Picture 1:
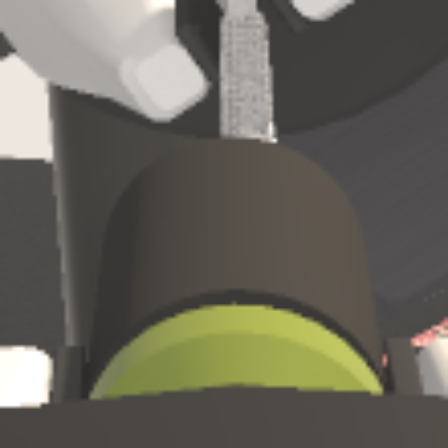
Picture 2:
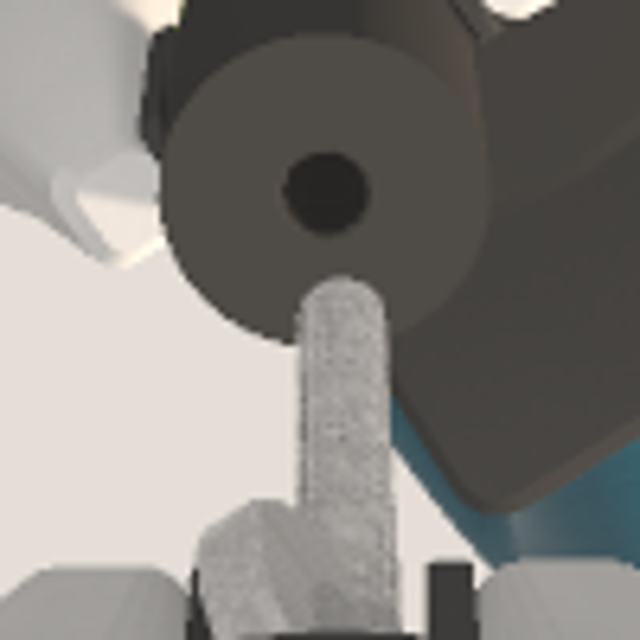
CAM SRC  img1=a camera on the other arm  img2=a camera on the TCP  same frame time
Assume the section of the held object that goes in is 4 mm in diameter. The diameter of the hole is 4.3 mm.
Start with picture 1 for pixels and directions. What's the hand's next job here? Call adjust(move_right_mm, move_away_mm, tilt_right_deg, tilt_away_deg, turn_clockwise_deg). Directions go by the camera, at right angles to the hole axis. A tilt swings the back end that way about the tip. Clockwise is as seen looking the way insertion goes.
adjust(-1.3, -0.7, 0, 0, 0)
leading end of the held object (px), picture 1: [249, 158]
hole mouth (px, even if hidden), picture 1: [233, 260]
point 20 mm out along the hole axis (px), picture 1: [230, 152]
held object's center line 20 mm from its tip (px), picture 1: [245, 71]
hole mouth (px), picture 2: [325, 194]
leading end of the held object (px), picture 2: [341, 317]
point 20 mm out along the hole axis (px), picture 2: [326, 339]
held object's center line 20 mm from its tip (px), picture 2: [345, 498]
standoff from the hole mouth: 21 mm
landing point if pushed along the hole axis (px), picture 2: [338, 169]
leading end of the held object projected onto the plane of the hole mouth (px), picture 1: [254, 270]
